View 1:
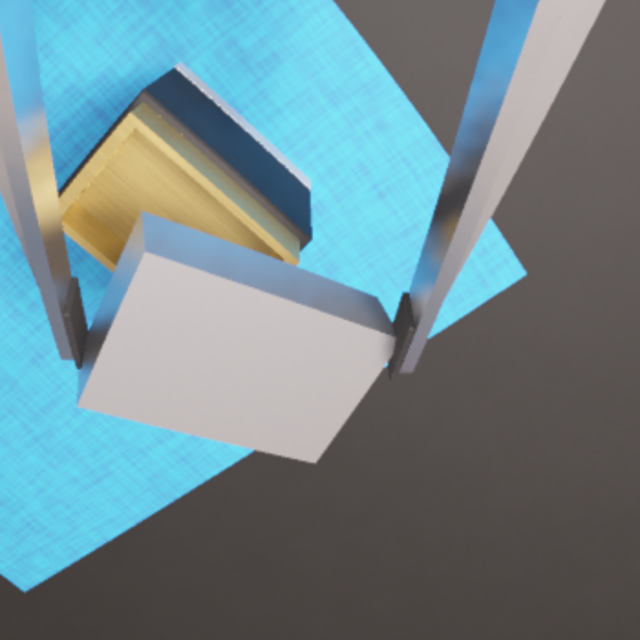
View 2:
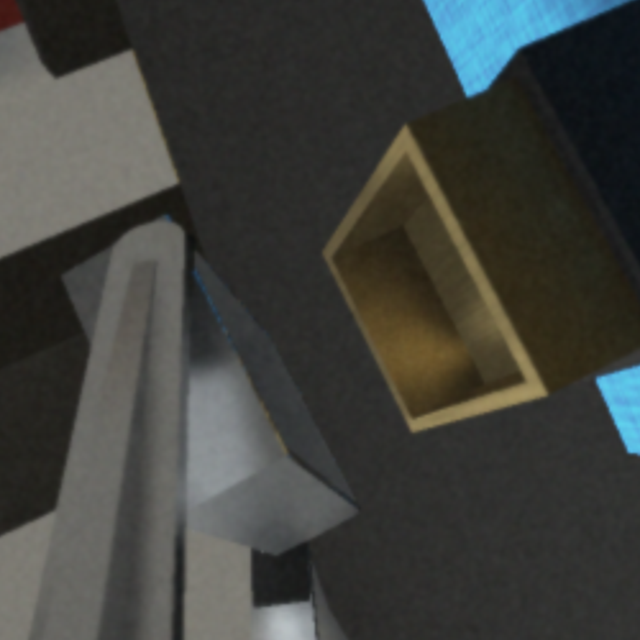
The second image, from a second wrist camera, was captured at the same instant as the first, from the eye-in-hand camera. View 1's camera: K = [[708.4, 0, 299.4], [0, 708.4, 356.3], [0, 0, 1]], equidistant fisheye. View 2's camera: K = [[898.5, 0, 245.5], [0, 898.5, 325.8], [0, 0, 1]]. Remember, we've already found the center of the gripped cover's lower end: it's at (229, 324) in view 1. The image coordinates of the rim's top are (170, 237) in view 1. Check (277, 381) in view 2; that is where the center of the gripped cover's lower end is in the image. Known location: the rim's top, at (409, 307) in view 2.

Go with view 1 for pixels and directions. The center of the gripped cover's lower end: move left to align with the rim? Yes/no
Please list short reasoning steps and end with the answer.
Leading end at (229, 324), rim at (170, 237)
Gap along the axis ≈ 17.1 mm
Pushed straight on, it lands at (235, 291)
Its miss has a component of 78.4 px right
Scale that way ≈ 4.28 px/mm
Offset = 78.4 / 4.28 = 18.3 mm
Answer: yes
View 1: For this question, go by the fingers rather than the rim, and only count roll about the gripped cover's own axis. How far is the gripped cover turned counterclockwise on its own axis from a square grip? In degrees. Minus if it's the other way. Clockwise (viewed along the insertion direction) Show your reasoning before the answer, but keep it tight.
Across its leading end, its midline runs from (107, 286) to (336, 358)
Square in the fingers, that would run from (99, 333) to (352, 318)
So it's rolled about 24° clockwise
Answer: -24
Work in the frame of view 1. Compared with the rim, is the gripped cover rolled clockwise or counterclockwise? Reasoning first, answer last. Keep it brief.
Across its leading end, its midline runs from (107, 286) to (336, 358)
Matched to the rim, that would run from (125, 257) to (316, 381)
So it's rolled about 16° counterclockwise
Answer: counterclockwise
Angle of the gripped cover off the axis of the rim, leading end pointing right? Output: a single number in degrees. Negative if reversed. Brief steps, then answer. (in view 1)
Leading end at (229, 324)
10 mm back along its center line: (236, 352)
If it were straight, that would be at (224, 347)
The difference has a component of 12.9 px right
At about 4.91 px/mm, that's 12.9 / 4.91 = 2.6 mm
Its rear end leans asin(2.6 / 10) = 15° that way, so its leading end points left
Answer: -15
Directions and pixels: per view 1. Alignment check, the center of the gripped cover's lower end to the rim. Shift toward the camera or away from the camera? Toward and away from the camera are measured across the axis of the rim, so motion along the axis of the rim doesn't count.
toward
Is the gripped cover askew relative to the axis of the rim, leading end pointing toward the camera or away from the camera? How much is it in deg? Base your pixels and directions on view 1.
toward, 4°
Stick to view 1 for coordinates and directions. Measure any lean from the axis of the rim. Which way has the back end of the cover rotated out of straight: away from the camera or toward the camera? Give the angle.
Away from the camera, 4°
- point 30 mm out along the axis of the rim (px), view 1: (145, 292)
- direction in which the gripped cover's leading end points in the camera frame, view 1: [-0.23, -0.60, 0.76]
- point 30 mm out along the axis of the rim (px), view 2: (206, 401)
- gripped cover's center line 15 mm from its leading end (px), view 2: (193, 429)
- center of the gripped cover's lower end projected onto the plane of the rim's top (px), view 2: (375, 336)
